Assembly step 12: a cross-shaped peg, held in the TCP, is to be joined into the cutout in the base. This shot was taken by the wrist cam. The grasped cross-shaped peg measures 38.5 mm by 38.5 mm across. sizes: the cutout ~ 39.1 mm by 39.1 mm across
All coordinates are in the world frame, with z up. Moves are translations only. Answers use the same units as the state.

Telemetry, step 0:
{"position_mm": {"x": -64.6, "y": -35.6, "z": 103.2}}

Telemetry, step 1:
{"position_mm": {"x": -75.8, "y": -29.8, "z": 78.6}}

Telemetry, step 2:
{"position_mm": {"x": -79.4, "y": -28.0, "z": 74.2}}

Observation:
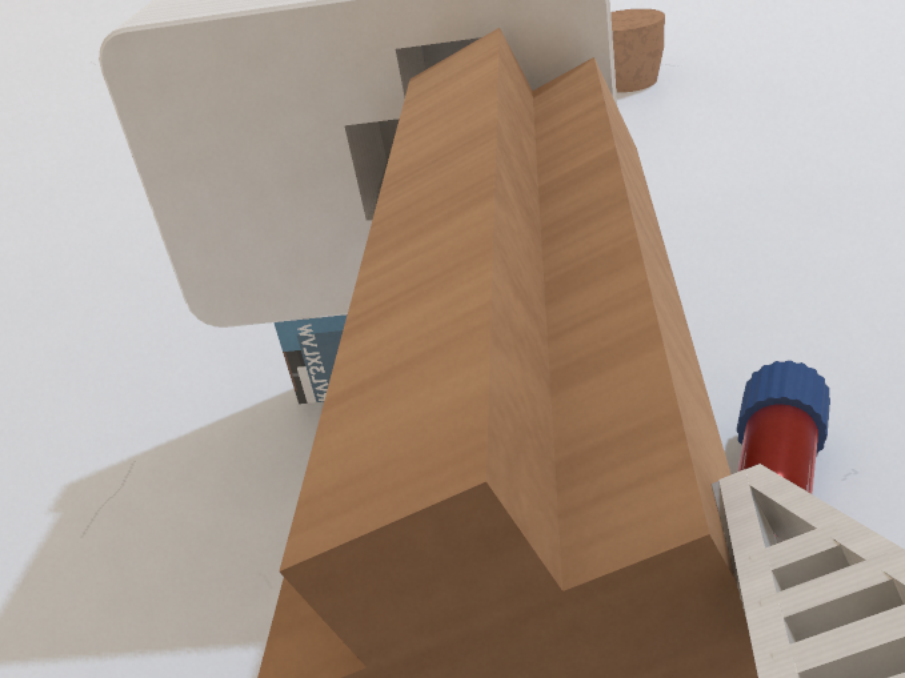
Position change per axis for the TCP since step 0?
{"x": -14.8, "y": 7.6, "z": -29.0}

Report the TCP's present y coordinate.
-28.0 mm
